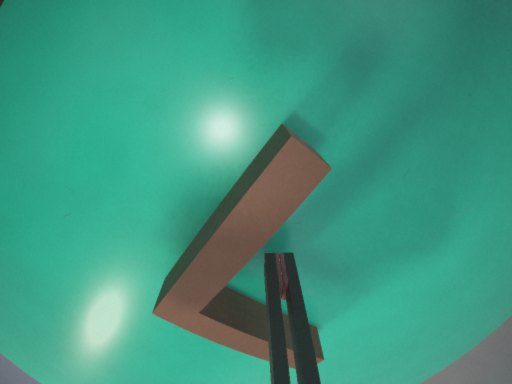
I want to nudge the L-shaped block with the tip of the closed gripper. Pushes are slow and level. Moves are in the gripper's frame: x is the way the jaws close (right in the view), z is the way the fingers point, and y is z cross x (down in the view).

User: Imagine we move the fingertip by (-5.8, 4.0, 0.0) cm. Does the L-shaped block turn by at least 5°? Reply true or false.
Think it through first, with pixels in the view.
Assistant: The push goes from (278, 261) to (177, 309).
In the view, it goes mostly left.
The center of mass is at (242, 289). Projected to the push's height, it's at (243, 280).
The push's line passes through the center of mass.
Pushing left, through the center of mass, slides it with almost no turn.
Answer: false

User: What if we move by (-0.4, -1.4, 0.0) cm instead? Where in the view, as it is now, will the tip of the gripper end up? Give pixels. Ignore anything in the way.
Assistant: (271, 239)

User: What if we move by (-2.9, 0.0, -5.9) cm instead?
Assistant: (205, 366)

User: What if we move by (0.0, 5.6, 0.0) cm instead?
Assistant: (272, 327)

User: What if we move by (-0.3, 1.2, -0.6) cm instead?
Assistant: (270, 286)
